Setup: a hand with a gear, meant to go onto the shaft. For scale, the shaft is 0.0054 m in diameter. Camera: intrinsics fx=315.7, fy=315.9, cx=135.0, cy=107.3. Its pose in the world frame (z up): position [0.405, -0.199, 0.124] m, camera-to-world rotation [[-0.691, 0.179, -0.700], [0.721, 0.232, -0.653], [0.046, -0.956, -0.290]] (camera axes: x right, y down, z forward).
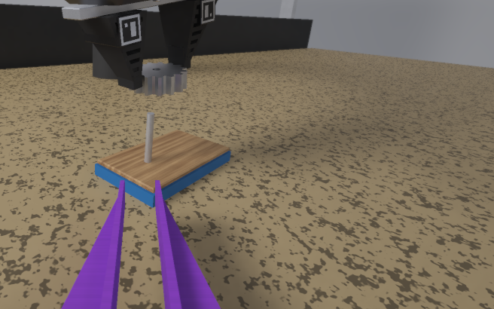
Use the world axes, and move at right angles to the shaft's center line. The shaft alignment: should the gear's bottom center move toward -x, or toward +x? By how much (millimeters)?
6.6 mm +x
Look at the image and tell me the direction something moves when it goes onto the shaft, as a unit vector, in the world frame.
[0.00, 0.00, -1.00]
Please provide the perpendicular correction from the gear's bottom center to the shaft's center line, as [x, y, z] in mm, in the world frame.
[6.6, 1.4, 0.0]
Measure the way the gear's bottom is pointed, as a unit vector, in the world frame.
[-0.11, -0.01, -0.99]
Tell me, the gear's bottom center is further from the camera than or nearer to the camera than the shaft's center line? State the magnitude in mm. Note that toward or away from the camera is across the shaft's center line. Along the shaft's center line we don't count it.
Unclear from this view: somewhere between 1.0 mm nearer and 9.0 mm further. A closer look or another angle would help.
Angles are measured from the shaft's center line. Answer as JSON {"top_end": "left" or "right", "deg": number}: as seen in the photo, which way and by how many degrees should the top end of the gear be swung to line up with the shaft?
{"top_end": "right", "deg": 4}
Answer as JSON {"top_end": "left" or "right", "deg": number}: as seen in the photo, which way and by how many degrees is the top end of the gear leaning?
{"top_end": "left", "deg": 4}
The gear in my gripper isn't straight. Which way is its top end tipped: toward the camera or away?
Toward the camera.
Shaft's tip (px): [150, 113]
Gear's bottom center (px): [156, 86]
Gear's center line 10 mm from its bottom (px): [156, 72]
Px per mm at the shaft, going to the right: 1.4
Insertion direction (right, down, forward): [-0.05, 0.96, 0.29]
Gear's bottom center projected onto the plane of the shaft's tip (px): [155, 111]
